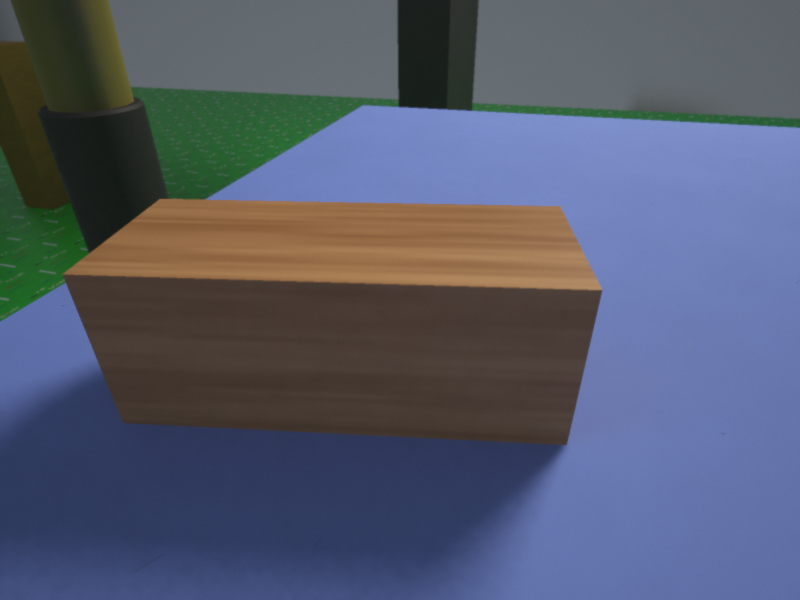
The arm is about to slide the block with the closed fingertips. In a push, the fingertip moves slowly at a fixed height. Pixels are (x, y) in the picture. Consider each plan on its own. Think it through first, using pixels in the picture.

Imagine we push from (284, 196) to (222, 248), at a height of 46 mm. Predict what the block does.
Center of mass: (346, 311)
Looking along the push, its line passes 40 mm right of the center of mass.
Pushing on the right turns it counterclockwise.
Answer: It slides, and turns counterclockwise by about 25° (seen from above).

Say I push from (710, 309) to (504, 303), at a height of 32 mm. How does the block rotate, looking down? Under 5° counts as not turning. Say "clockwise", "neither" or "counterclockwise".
Center of mass: (346, 311)
The line of the push goes through the center of mass.
That leaves almost no lever to turn it.
Answer: neither

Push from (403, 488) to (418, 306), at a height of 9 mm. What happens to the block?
Center of mass: (346, 311)
Looking along the push, its line passes 22 mm right of the center of mass.
Pushing on the right turns it counterclockwise.
Answer: It slides, and turns counterclockwise by about 55° (seen from above).

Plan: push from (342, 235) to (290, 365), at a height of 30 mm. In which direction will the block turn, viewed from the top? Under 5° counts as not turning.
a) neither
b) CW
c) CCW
Center of mass: (346, 311)
Looking along the push, its line passes 10 mm right of the center of mass.
Pushing on the right turns it counterclockwise.
Answer: c

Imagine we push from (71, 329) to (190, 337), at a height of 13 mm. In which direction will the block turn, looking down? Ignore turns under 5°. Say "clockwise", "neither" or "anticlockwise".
Center of mass: (346, 311)
Looking along the push, its line passes 2 mm right of the center of mass.
That leaves almost no lever to turn it.
Answer: neither
